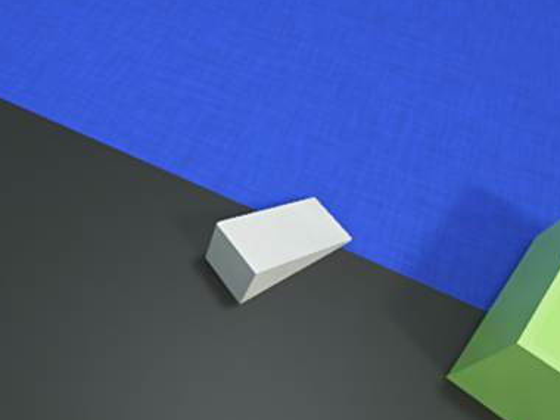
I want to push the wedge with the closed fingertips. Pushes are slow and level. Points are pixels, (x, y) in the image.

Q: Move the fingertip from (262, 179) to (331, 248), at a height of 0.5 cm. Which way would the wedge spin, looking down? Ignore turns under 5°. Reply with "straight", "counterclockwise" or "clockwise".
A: clockwise
